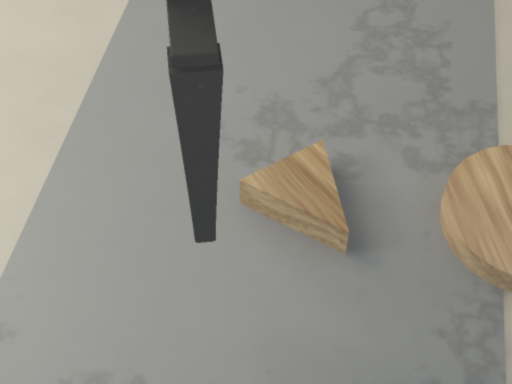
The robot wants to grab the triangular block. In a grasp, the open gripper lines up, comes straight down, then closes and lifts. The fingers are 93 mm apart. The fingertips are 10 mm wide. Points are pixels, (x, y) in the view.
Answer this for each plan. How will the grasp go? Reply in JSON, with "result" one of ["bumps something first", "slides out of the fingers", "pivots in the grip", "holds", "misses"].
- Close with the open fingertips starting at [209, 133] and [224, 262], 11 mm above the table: {"result": "misses"}
